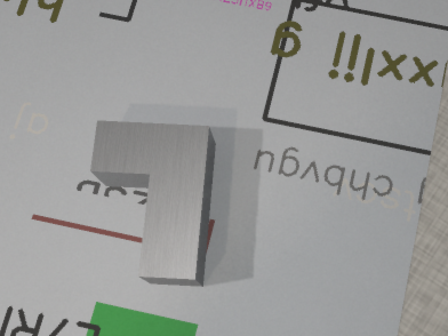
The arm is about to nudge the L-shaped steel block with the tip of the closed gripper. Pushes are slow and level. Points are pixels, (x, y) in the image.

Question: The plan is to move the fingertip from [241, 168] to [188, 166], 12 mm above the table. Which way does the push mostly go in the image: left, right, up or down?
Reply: left

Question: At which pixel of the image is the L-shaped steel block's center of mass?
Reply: [165, 191]

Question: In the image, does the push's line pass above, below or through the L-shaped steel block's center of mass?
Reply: Above it

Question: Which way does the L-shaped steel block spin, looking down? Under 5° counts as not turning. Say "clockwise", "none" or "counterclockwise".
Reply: counterclockwise
